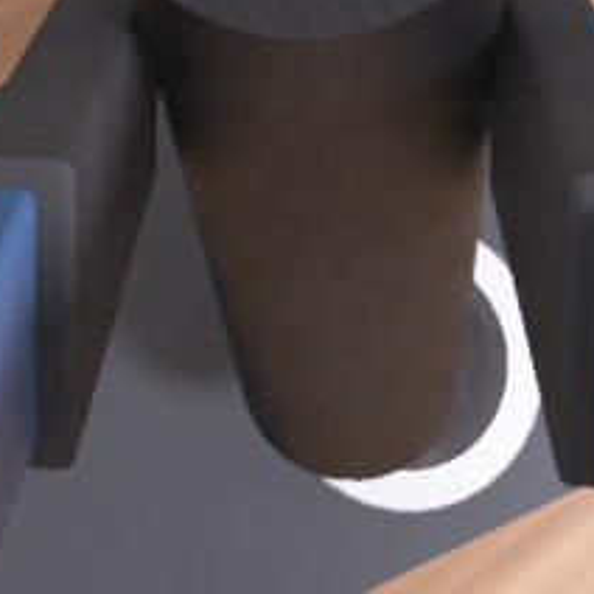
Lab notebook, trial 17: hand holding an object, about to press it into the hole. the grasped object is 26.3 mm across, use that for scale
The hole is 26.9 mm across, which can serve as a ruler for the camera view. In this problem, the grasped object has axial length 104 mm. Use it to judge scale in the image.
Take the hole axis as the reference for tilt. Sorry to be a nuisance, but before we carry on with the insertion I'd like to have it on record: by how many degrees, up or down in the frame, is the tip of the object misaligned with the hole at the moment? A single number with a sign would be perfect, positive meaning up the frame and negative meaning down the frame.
-18°

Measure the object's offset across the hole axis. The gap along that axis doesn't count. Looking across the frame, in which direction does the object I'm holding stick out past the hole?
To the left.

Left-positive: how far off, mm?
7 mm
